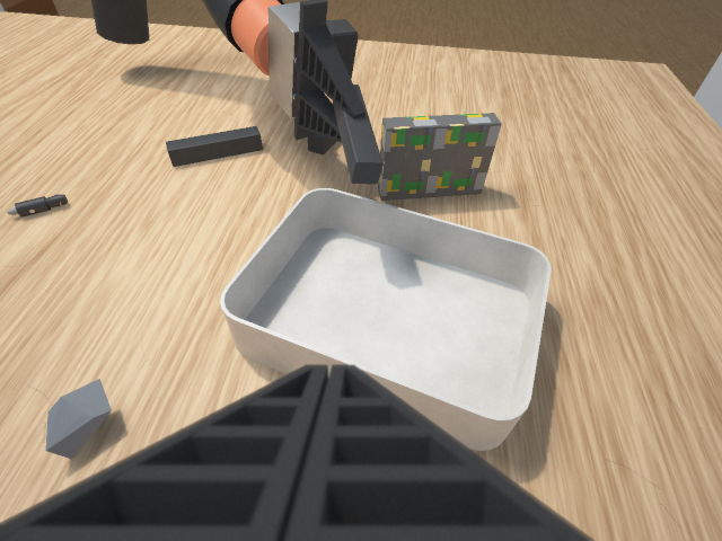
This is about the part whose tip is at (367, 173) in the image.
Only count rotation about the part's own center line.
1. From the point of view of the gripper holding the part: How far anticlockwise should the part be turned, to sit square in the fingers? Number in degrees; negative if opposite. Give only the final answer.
-1
